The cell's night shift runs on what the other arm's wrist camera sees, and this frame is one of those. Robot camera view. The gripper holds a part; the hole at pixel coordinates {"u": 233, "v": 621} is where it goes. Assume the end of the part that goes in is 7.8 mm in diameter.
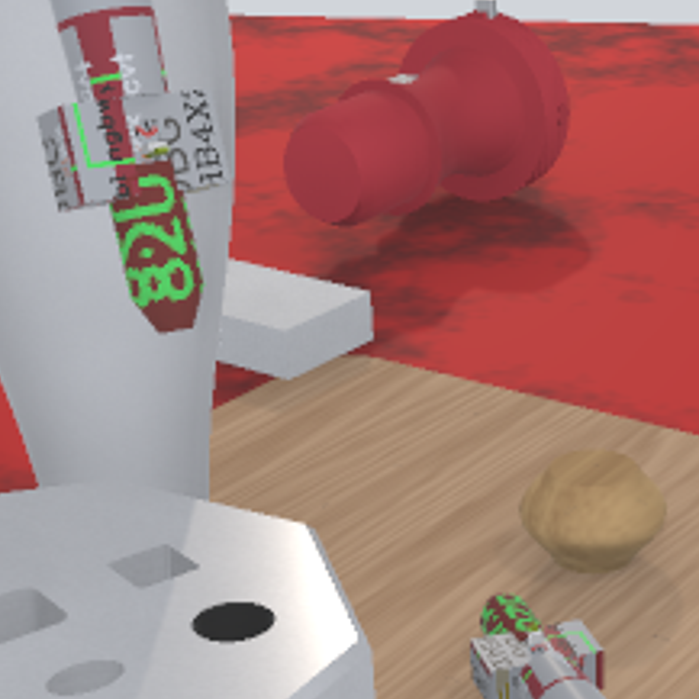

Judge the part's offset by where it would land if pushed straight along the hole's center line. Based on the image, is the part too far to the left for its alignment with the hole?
Yes
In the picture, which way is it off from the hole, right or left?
left
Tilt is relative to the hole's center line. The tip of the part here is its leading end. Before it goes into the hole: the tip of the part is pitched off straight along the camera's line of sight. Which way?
Toward the lens
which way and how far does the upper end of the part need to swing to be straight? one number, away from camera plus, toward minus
-20°
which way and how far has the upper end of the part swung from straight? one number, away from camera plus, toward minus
+20°
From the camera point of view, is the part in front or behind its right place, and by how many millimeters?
Behind, 5.8 mm
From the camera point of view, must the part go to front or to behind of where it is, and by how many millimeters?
To front, 5.8 mm
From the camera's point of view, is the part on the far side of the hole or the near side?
The far side
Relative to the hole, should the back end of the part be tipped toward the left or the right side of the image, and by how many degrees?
Toward the right side, 6 degrees
